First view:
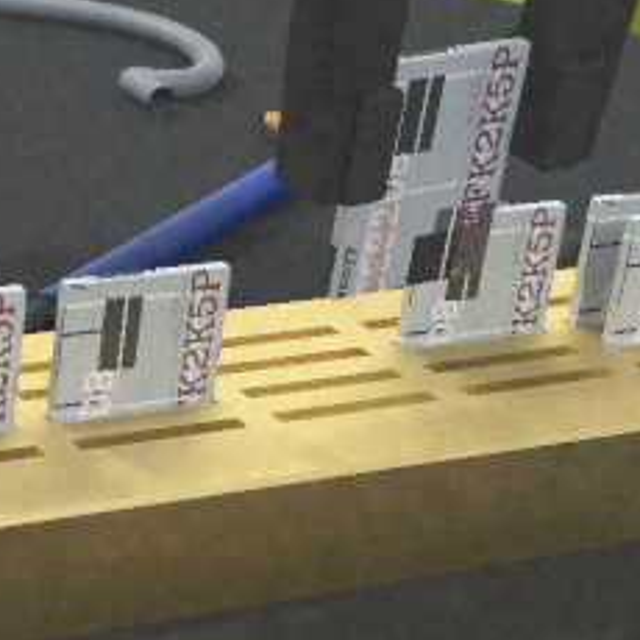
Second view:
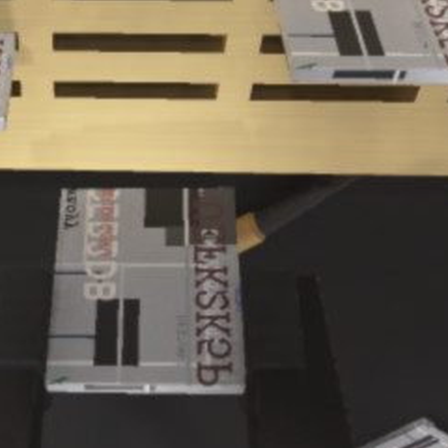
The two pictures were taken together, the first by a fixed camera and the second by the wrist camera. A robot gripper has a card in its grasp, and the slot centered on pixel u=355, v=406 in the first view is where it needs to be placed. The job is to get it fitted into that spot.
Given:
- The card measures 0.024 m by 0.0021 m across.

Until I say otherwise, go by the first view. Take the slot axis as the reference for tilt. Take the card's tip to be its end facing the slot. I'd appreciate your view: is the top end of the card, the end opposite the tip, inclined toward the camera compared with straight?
Yes
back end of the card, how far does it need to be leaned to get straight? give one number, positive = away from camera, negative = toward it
+5.0°
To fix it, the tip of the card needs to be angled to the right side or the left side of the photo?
It needs to be angled to the right side.
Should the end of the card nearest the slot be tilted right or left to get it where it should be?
right
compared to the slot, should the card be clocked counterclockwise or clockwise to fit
clockwise
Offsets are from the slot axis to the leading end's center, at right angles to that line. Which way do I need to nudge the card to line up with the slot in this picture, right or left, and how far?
Left, 3.3 mm
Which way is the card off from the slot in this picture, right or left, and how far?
Right, 3.3 mm
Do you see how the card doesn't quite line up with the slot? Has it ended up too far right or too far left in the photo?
It's ended up too far right.
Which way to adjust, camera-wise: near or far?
Far.
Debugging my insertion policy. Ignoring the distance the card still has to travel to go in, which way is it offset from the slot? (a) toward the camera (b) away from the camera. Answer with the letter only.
a
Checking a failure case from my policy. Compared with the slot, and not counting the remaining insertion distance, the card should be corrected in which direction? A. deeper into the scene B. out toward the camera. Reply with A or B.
A
